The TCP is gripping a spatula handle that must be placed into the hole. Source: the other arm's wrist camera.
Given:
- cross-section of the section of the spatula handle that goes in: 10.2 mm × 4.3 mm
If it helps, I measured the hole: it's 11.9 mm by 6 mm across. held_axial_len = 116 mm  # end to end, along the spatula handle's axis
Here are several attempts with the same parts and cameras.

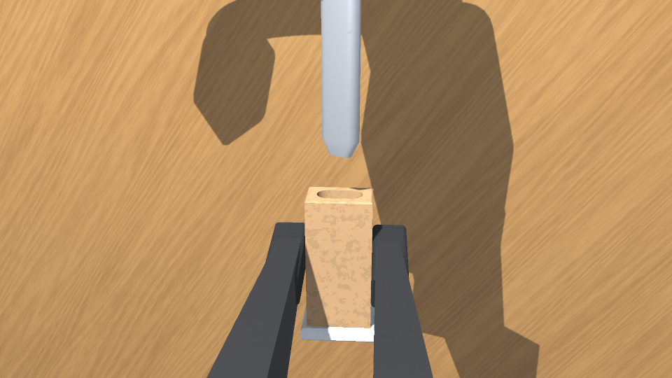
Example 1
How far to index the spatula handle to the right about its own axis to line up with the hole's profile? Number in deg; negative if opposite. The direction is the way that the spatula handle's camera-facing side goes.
31
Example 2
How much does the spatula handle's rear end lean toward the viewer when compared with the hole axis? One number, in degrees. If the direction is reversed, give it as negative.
-1
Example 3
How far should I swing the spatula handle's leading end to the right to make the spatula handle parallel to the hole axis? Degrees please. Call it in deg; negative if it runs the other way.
0
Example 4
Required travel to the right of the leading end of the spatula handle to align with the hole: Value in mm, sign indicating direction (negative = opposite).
-0.2
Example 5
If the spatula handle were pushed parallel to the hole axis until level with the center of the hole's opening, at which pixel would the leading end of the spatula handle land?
[340, 196]
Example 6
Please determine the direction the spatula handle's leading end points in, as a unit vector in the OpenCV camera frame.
[0.00, 0.94, 0.34]

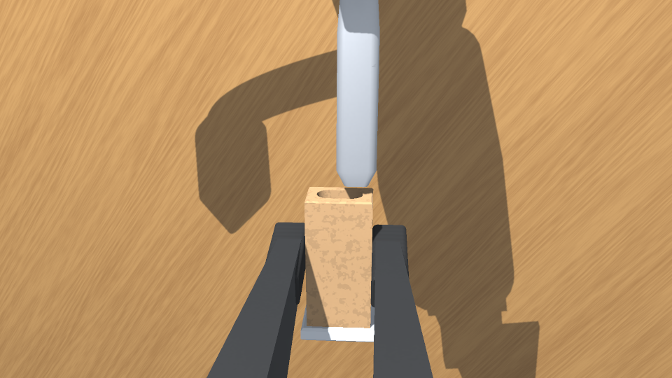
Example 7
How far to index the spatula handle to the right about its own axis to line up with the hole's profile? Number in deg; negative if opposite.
-1
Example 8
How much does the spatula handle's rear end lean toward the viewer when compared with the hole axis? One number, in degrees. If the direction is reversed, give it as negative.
-4
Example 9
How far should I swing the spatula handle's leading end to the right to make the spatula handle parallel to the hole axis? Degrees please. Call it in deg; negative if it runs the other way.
0
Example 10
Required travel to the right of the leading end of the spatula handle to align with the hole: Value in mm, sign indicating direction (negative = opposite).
-4.2
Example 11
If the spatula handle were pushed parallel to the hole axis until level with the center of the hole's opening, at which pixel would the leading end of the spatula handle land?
[355, 194]
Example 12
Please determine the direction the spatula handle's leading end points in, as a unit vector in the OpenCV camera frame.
[-0.01, 0.96, 0.28]
